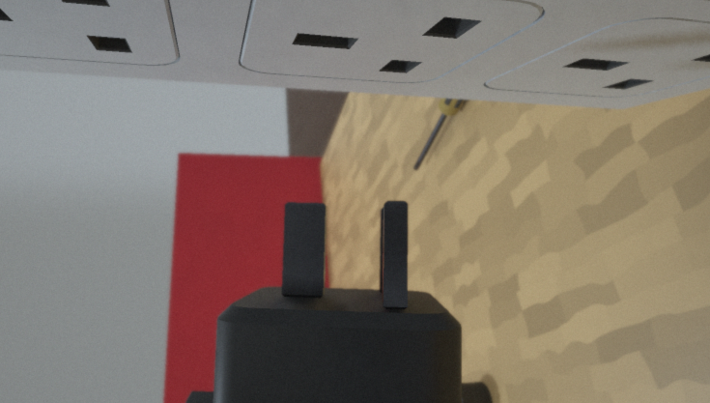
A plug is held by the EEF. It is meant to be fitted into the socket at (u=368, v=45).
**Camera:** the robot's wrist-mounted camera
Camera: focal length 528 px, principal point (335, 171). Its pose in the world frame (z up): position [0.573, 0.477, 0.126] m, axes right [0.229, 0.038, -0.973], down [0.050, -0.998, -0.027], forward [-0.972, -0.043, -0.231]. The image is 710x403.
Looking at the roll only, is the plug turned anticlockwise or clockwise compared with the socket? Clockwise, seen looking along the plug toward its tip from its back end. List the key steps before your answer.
Across its tip, its midline runs from (286, 202) to (402, 204)
Matched to the socket, that would run from (286, 201) to (399, 205)
So it's rolled about 17° anticlockwise
=> anticlockwise
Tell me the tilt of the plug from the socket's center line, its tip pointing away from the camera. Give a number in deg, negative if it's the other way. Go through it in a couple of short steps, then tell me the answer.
If it were straight, the plug would be seen about 89° from end-on
It's seen about 87° from end-on
Its back end leans 89 - 87 = 2° nearer to the camera, so its tip points further from the camera
=> 2
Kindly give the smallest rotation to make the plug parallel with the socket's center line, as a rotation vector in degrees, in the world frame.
[1, 0, -2]
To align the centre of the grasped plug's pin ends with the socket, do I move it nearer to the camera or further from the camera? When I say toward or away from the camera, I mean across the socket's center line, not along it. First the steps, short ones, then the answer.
Tip at (344, 203), socket at (368, 45)
Gap along the axis ≈ 26.1 mm
Pushed straight in, it lands at (345, 73)
Its miss has a component of 28.3 px further from the camera
Scale that way ≈ 1.54 px/mm
Offset = 28.3 / 1.54 = 18.4 mm
=> nearer
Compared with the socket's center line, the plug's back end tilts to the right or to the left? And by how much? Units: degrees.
left, 1 degree
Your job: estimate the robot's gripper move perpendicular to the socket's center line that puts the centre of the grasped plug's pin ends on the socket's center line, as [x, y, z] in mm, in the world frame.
[18.7, 2.3, 0.8]
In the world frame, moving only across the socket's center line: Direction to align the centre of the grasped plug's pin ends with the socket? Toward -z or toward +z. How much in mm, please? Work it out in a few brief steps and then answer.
Move to the right ≈ 4.2 mm, along [0.27, 0.03, -0.96]
Move further from the camera ≈ -18.4 mm, along [-0.96, -0.12, -0.27]
z: 4.2 × -0.96 + -18.4 × -0.27 = 0.9 mm
=> +z, 0.9 mm
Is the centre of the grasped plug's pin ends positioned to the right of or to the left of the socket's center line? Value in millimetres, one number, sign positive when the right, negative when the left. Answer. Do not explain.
-4.2
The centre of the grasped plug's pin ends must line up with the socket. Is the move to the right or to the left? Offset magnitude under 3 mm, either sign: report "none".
right
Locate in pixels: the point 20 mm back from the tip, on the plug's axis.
(341, 307)
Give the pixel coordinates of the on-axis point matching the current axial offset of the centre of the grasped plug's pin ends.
(367, 202)
